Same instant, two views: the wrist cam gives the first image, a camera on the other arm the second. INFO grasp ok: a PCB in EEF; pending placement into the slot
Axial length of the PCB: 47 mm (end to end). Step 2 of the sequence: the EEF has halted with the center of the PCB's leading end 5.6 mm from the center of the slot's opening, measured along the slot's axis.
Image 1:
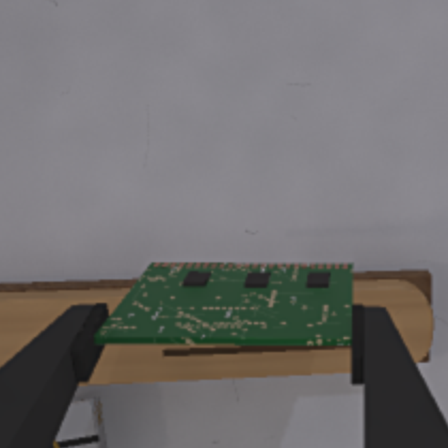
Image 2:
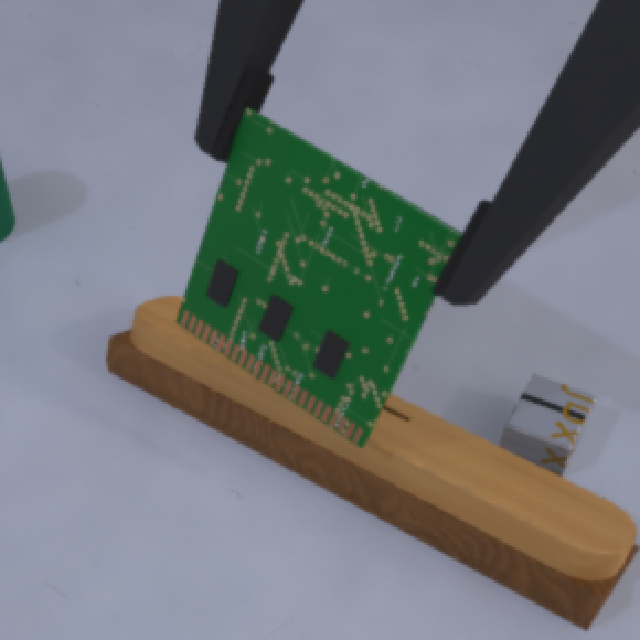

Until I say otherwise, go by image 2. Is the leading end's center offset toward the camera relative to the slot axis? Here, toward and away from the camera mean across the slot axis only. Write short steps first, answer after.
Image 2: leading end at (267, 382), slot at (315, 373)
Image 1: leading end at (252, 265), slot at (260, 348)
Let g be the gap along the axis, d the offset away from image 2's camera, and s the offset to the right in image 2
s ≈ -9.8 mm
In image 2 it looks -4.4 mm out along the axis: 0.91 g + 0.42 d + 0.01 s = -4.4
In image 1 it looks -20.5 mm out along the axis: 0.37 g + 0.83 d + 0.41 s = -20.5
Solving: g = 5.6 mm, d = -22.3 mm
=> yes

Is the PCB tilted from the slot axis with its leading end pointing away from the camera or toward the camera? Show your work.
If it were straight, the PCB would be seen about 64° from end-on
It's seen about 62° from end-on
Its tail end leans 64 - 62 = 2° toward the camera, so its leading end points away from the camera
=> away

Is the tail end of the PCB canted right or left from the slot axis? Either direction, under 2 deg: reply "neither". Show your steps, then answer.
Leading end at (267, 382)
30 mm back along its center line: (318, 253)
If it were straight, that would be at (299, 245)
The difference has a component of 20.3 px right
At about 5.21 px/mm, that's 20.3 / 5.21 = 3.9 mm
Its tail end leans asin(3.9 / 30) = 7° that way, so its leading end points left
=> right

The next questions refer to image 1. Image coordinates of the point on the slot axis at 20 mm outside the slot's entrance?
(262, 380)

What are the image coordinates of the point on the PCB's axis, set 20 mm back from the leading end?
(241, 293)

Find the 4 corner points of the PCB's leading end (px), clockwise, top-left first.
(153, 262), (351, 263), (351, 269), (154, 268)

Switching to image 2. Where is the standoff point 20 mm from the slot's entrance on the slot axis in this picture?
(337, 292)

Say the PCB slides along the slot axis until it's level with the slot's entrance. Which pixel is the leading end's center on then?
(261, 406)

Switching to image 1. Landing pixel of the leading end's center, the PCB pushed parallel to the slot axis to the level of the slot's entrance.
(252, 259)

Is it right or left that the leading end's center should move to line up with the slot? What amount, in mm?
1.3 mm right
